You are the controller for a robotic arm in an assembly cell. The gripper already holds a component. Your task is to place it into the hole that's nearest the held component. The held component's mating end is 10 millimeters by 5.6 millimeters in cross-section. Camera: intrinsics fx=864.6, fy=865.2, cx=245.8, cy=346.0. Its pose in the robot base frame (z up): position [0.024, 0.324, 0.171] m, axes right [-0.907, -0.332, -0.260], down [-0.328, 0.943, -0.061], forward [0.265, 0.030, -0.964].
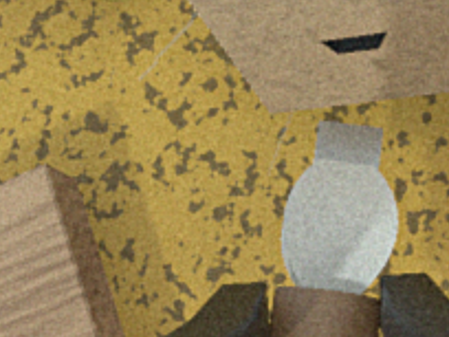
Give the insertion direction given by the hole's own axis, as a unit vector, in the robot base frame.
[0.38, -0.93, 0.00]
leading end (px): (349, 129)
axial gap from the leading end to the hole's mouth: 14 mm
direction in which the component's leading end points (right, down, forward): [0.13, -0.99, 0.06]
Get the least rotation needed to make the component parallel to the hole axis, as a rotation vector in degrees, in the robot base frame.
[-2, -1, 9]
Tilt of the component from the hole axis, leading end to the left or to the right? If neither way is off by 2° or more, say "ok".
right
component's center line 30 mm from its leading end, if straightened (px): (357, 319)
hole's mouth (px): (356, 44)
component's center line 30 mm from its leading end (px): (326, 318)
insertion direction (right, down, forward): [-0.03, -1.00, 0.07]
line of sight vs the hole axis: 67°
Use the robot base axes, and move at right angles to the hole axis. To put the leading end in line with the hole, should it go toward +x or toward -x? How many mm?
-x, 1 mm
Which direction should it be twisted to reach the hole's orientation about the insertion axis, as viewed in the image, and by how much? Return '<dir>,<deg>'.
counterclockwise,14
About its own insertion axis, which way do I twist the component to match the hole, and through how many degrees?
Counterclockwise, through 14 degrees.
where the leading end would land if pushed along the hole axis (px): (345, 45)
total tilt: 9°
